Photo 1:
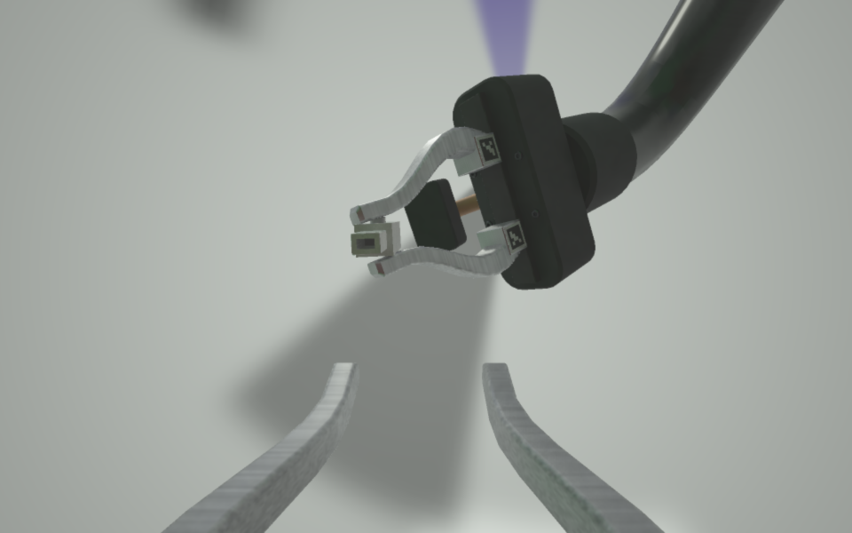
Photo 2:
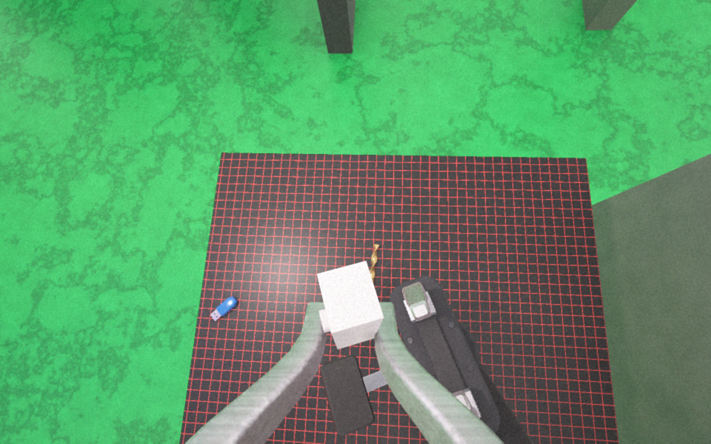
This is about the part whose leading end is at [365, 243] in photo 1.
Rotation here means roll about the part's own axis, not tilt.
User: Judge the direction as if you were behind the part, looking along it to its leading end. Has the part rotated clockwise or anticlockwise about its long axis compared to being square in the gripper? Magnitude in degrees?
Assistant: anticlockwise, 16°
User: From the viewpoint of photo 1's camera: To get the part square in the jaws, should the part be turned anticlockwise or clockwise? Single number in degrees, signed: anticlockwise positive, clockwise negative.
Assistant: 16
